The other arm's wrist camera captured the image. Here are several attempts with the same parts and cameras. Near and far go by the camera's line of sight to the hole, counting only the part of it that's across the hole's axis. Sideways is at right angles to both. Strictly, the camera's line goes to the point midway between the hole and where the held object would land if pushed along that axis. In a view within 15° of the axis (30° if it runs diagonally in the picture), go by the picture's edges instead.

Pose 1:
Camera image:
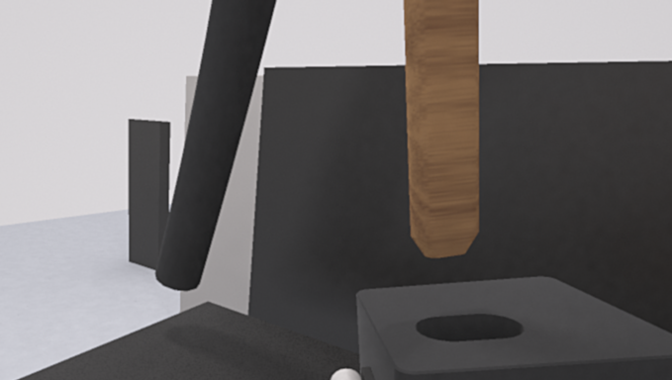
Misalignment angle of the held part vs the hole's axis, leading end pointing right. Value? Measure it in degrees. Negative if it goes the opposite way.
0
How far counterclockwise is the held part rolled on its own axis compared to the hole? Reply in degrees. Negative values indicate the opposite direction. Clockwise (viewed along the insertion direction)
+12
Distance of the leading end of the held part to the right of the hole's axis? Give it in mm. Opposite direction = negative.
-3.8
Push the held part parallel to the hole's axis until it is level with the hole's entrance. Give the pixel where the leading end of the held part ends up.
(445, 311)
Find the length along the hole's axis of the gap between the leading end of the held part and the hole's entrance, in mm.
11.4 mm

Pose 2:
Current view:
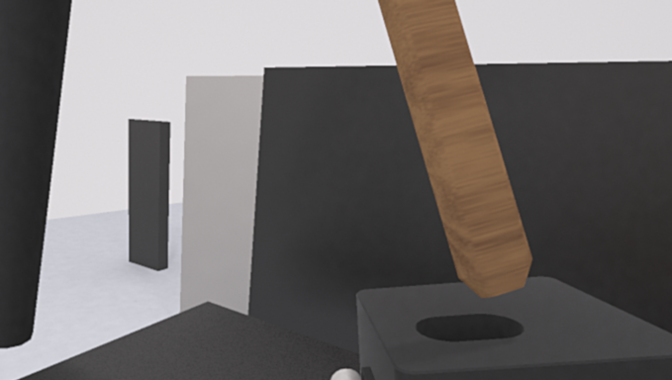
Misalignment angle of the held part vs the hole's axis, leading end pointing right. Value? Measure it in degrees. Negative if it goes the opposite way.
+15
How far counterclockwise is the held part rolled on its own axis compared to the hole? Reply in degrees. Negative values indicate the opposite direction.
+13
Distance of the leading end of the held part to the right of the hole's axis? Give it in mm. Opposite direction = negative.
+5.2
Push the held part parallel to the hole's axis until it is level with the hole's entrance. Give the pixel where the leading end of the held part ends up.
(501, 328)
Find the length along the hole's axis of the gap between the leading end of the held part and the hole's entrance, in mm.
6.7 mm

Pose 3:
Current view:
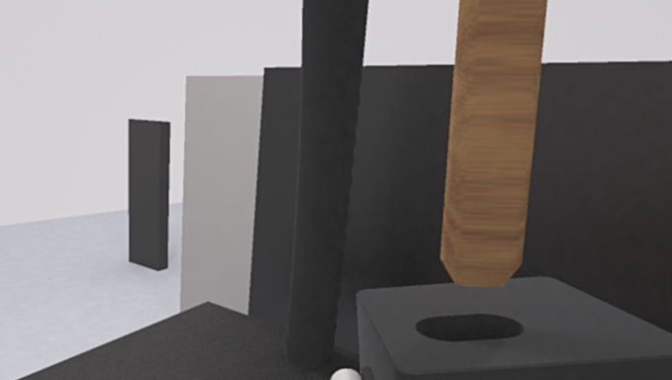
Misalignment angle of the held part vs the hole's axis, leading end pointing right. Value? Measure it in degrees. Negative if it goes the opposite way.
-4
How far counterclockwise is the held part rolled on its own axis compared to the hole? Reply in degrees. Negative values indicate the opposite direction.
-2
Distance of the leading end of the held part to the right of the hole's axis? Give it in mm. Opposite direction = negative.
+1.6
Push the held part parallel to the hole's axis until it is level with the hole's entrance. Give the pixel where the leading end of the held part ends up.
(478, 329)
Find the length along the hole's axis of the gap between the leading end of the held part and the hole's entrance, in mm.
8.2 mm

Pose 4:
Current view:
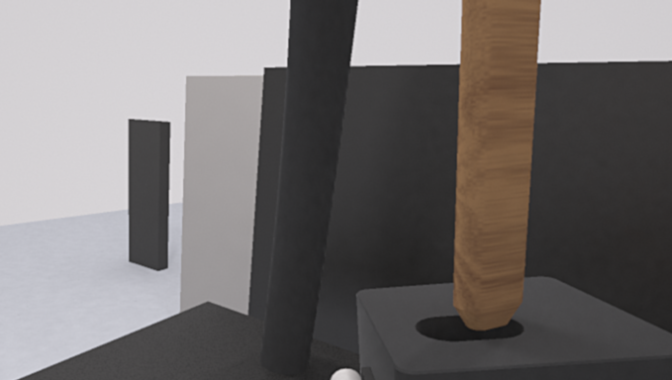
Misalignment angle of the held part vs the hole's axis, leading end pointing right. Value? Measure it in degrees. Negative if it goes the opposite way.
-2
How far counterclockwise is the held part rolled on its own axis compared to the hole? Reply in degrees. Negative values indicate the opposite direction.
+21
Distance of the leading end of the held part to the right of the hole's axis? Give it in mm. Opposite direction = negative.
+3.0
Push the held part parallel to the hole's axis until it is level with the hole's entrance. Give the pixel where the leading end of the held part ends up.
(486, 325)
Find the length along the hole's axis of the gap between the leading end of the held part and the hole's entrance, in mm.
0.3 mm

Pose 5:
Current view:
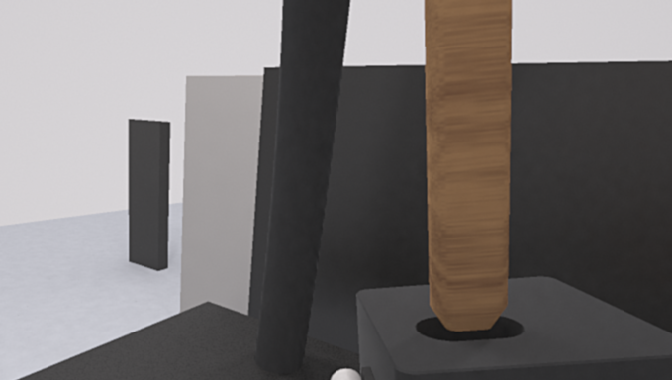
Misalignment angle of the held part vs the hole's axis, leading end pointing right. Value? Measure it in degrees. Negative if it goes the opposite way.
0
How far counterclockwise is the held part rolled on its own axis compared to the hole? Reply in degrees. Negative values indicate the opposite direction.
0
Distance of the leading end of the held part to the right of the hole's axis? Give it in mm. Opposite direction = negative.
0.0
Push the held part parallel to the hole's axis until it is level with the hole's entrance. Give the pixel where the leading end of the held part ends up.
(468, 326)
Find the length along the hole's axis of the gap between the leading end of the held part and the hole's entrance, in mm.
0.1 mm

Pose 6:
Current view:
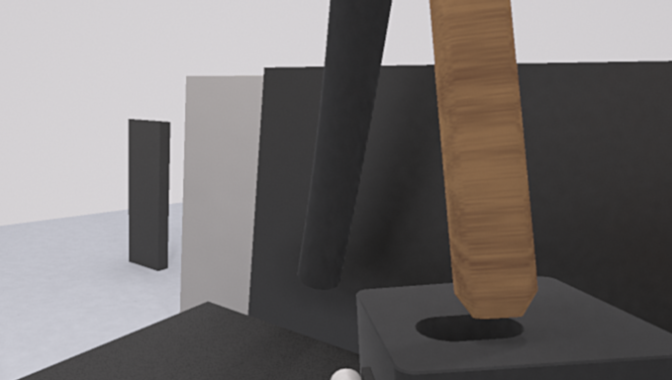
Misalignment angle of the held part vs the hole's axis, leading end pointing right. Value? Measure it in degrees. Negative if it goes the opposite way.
+5
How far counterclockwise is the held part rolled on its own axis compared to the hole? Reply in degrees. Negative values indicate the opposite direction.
-4
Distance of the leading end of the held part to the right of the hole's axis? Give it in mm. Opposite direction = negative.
+4.5
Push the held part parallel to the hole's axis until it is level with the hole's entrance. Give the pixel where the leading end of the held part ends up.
(497, 334)
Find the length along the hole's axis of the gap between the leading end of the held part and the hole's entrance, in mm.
3.2 mm

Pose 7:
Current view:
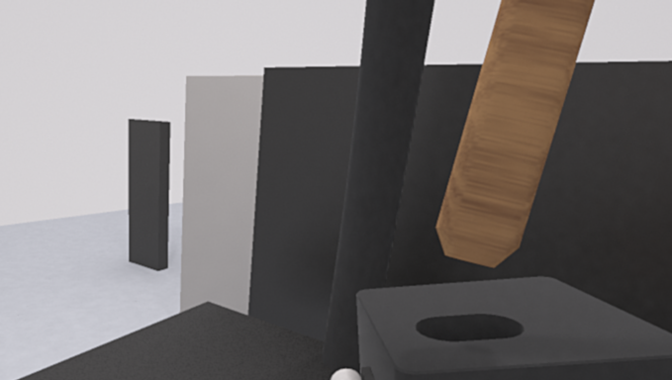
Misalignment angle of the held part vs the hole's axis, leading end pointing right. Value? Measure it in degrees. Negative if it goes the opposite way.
-15
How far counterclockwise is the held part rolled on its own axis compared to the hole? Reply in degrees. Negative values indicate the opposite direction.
-7
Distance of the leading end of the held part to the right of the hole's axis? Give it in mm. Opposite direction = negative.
+0.2
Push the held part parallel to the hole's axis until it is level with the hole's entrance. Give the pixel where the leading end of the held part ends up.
(469, 336)
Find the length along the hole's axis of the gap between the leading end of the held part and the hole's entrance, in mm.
12.9 mm

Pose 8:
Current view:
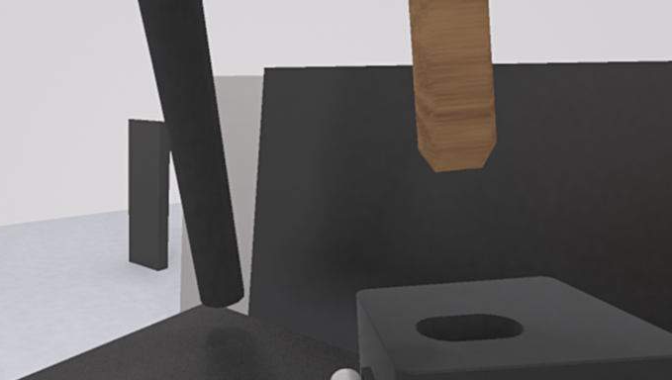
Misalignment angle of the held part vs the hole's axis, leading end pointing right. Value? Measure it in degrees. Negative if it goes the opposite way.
+3
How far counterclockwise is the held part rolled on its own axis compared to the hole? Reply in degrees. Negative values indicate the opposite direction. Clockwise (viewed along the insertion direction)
+3
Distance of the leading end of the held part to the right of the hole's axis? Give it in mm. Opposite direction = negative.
-1.4
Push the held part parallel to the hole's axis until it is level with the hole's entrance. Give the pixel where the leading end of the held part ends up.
(459, 320)
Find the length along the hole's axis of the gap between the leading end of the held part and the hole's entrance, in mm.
27.2 mm
